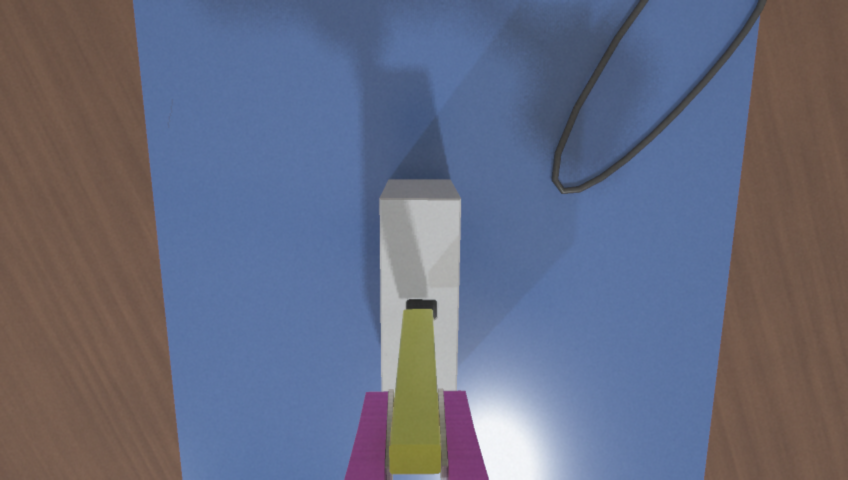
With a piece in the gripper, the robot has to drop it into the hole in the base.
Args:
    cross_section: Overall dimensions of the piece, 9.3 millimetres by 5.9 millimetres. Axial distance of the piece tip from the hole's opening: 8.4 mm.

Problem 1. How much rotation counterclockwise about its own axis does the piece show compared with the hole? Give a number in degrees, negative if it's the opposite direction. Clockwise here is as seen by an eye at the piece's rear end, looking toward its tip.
1
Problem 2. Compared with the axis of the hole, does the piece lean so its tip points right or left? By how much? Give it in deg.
0 degrees
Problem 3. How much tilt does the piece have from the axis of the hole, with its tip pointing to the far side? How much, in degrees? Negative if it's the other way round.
1
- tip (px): (417, 318)
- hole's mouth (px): (421, 309)
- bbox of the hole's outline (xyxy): [406, 299, 437, 319]
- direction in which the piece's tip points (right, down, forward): [0.00, -0.20, 0.98]
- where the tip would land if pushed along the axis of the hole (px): (417, 309)
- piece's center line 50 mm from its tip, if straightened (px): (418, 398)
